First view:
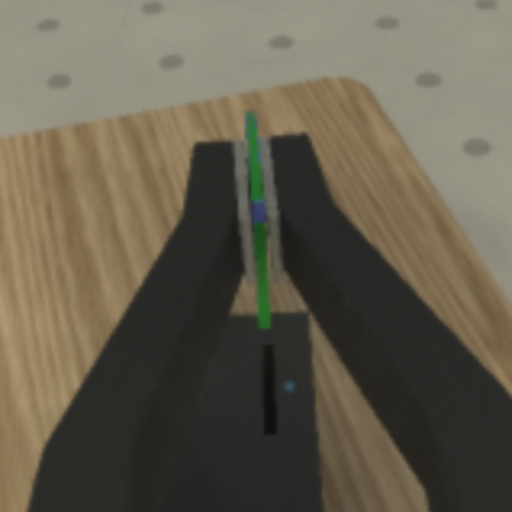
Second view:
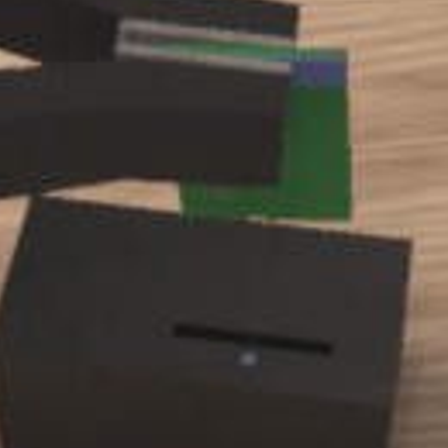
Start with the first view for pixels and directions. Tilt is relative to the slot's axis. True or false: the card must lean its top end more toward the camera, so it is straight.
False
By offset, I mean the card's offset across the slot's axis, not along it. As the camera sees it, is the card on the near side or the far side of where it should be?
the far side
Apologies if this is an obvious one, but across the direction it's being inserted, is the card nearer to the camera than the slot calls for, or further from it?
further
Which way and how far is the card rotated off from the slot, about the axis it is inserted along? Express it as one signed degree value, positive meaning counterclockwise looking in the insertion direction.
+3°
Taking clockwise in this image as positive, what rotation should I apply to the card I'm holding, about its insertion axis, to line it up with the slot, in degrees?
+3°
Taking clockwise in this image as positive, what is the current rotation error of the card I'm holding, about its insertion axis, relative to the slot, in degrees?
-3°
